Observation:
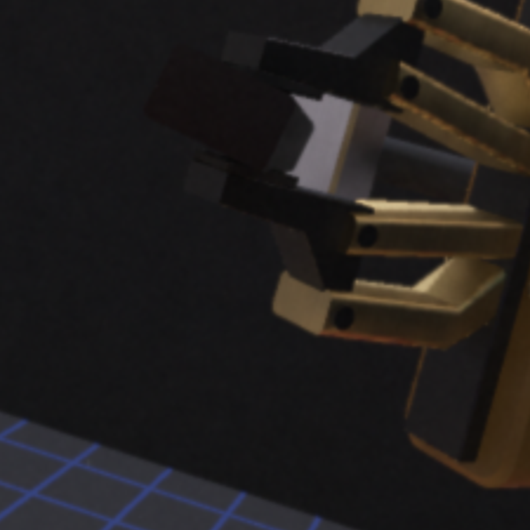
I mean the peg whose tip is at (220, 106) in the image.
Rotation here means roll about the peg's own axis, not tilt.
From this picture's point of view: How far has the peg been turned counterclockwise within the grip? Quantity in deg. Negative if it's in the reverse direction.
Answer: -10.0
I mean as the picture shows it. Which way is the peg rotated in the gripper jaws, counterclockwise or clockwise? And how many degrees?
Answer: 10.0 degrees clockwise
